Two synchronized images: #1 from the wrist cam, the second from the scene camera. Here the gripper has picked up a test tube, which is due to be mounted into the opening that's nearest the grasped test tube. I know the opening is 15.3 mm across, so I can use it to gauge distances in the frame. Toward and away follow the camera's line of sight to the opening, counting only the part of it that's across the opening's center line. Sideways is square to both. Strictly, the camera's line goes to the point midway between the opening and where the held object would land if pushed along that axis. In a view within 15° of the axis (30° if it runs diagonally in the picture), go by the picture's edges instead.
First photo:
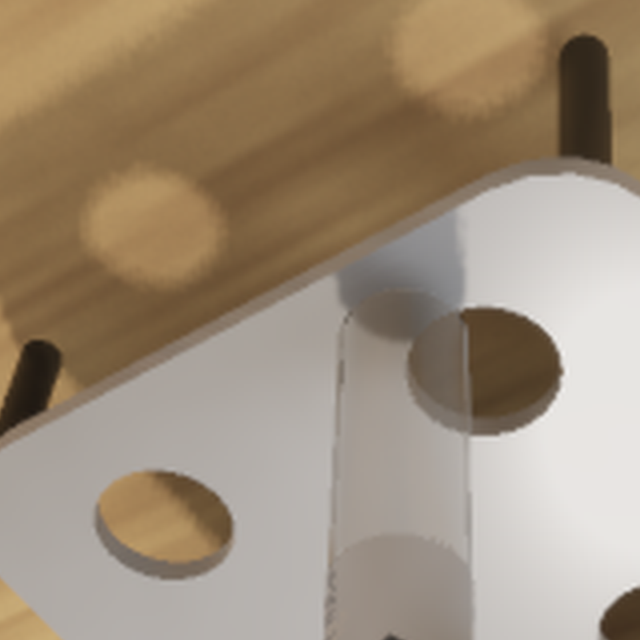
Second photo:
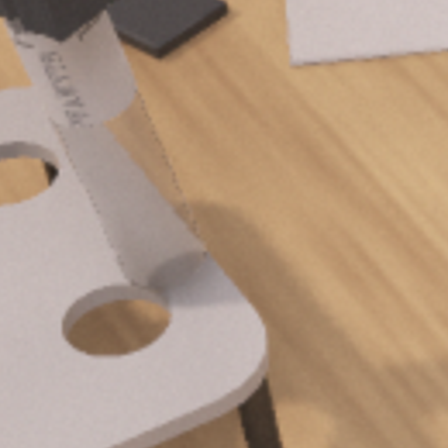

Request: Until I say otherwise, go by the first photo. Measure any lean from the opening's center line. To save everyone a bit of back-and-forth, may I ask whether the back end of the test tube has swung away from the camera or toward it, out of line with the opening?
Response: Away
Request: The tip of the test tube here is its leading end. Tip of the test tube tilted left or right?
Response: Left
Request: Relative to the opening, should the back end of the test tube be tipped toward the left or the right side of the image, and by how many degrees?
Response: Toward the left side, 3.3 degrees
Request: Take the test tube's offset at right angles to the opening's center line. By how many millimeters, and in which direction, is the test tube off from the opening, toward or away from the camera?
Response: 6.3 mm toward the camera
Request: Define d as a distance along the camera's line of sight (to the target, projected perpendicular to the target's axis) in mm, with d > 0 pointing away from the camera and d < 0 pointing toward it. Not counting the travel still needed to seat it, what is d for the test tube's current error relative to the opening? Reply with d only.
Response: -6.3
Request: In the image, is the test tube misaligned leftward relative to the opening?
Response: Yes
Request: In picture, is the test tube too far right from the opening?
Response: No
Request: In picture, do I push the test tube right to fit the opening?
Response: Yes
